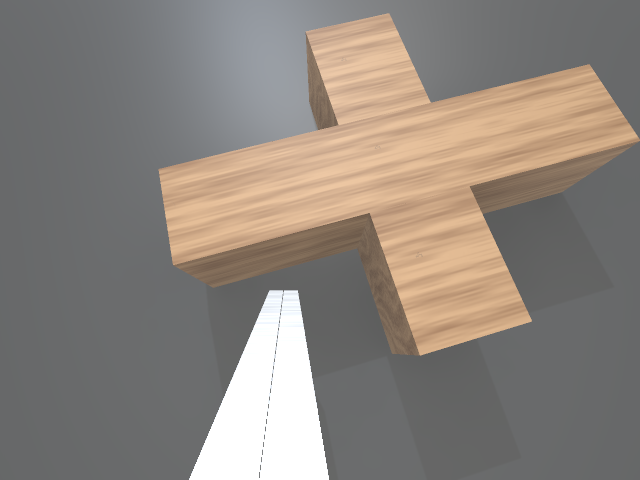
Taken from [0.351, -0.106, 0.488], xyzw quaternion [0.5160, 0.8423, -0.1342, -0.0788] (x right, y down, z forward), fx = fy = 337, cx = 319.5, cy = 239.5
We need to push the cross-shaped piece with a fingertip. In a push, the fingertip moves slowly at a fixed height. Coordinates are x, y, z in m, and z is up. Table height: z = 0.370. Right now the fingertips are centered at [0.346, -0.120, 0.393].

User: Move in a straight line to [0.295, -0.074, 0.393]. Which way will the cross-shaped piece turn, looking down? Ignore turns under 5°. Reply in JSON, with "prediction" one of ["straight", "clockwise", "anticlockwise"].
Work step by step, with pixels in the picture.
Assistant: The push goes from [285, 305] to [501, 224].
In the picture, it goes mostly right.
The center of mass is at [390, 182]. Projected to the push's height, it's at [394, 172].
The push's line passes below the center of mass.
Pushing right, below the center of mass, turns it counterclockwise.
Answer: {"prediction": "anticlockwise"}
